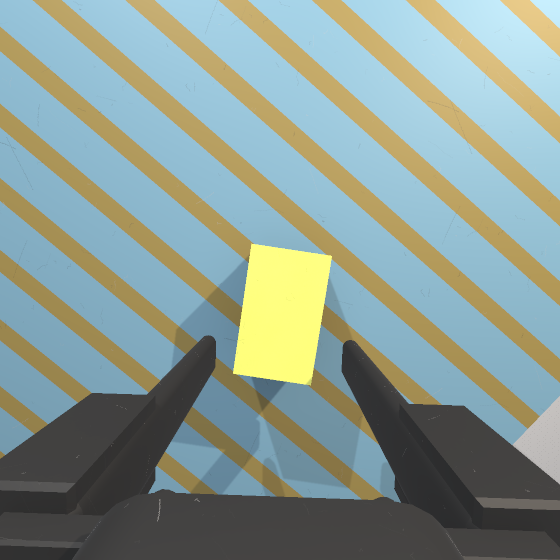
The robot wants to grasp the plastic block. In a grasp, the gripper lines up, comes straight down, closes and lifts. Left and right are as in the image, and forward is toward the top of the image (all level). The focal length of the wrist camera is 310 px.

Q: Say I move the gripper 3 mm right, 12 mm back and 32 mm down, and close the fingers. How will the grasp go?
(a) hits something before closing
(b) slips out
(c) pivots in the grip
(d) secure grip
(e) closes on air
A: d
